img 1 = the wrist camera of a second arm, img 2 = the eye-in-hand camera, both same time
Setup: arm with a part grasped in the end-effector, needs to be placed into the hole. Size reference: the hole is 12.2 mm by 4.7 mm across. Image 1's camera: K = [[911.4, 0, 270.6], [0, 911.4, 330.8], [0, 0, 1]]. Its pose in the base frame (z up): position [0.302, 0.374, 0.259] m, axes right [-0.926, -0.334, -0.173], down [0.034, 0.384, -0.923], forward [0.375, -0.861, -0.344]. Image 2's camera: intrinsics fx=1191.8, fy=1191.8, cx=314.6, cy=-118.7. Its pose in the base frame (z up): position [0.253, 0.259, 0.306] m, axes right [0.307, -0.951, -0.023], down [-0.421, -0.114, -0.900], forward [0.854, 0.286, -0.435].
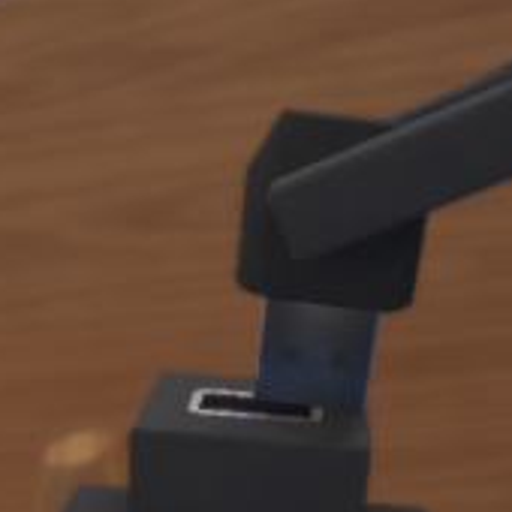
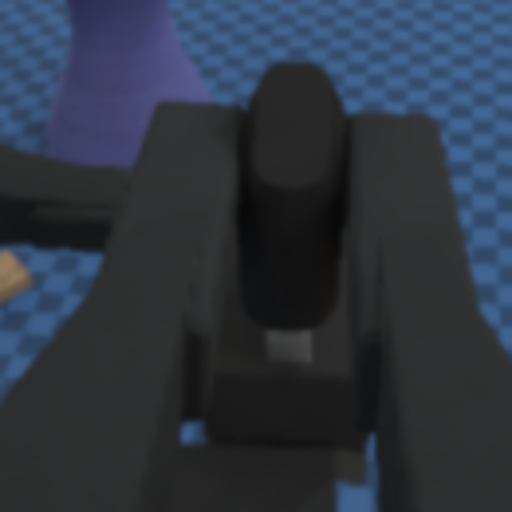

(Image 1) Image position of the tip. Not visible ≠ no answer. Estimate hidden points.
x=308, y=399
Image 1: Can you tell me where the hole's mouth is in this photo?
x=256, y=405
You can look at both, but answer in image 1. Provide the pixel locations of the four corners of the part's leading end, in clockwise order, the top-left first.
x=255, y=384, x=363, y=399, x=364, y=415, x=251, y=400
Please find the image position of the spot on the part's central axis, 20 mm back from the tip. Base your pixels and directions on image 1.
x=333, y=218
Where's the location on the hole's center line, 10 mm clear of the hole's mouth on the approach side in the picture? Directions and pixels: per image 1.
x=261, y=318
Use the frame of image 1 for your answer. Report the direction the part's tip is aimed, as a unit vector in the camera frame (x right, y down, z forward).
[-0.11, 0.94, 0.32]
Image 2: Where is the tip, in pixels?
x=291, y=305
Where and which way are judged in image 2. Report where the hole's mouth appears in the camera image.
x=293, y=262
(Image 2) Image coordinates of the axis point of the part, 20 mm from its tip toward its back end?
x=292, y=190
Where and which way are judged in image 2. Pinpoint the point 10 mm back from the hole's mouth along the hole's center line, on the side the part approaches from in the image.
x=294, y=203
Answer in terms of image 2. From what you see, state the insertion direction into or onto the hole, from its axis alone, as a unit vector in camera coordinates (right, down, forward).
[-0.02, 0.78, 0.63]
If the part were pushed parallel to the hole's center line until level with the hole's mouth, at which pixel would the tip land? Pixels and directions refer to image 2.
x=291, y=311
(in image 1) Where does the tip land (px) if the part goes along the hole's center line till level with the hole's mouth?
x=307, y=409
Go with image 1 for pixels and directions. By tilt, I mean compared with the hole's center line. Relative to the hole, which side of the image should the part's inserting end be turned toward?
Right
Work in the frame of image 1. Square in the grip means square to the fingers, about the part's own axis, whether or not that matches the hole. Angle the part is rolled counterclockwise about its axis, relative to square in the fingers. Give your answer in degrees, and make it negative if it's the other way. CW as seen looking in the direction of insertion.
0
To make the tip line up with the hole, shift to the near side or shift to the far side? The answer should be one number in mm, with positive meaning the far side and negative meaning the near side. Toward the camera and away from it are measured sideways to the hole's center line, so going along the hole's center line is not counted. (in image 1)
+0.1
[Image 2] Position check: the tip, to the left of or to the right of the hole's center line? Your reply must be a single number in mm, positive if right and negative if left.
-0.1
